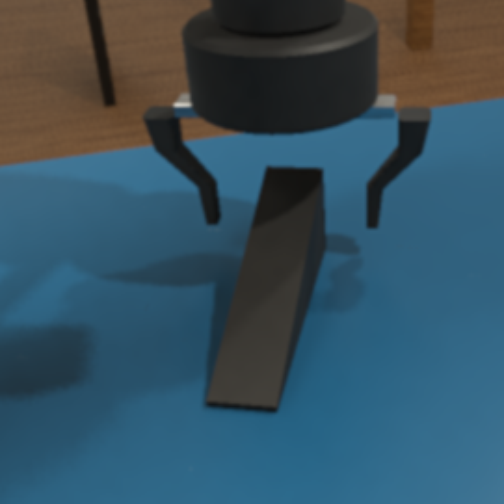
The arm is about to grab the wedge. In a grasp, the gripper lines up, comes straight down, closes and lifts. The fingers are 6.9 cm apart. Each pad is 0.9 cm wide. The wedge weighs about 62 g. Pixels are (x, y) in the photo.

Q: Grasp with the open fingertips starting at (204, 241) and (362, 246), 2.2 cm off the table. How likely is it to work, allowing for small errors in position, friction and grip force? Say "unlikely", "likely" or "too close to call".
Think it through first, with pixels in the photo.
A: Way in: clear.
The fingers overlap it by 1.0 cm from their tips.
Width at the pads: 2.6 cm
Once gripped, the pads press on it head-on.
Weight: about 62 g
Center of mass: (280, 267), 0.6 cm horizontally from the middle of where it's gripped
The pads can hold that.
Answer: likely
